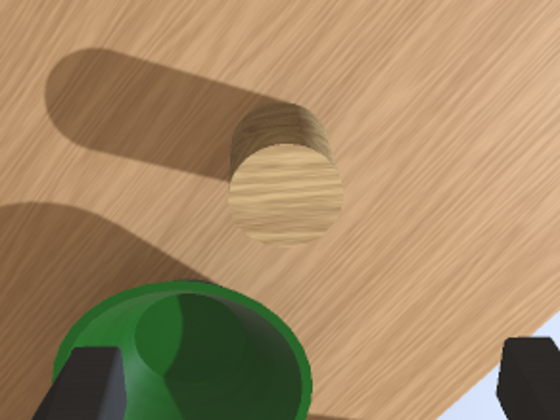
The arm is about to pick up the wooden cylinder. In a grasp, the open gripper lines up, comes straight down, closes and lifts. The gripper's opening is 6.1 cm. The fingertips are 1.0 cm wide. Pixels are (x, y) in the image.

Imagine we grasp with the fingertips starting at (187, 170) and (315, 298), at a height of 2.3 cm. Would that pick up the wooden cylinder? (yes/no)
no
